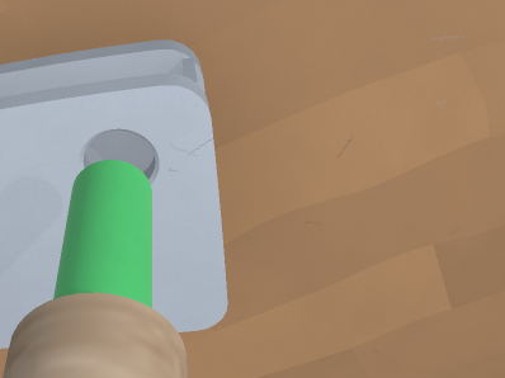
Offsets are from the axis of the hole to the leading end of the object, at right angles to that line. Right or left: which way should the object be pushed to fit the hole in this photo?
It should be pushed to the right.

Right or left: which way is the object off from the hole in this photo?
It's off to the left.

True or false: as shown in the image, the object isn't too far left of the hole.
False

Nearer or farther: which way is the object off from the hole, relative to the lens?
Nearer

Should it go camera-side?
No.

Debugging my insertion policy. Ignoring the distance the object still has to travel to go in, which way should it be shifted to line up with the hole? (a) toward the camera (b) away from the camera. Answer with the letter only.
b
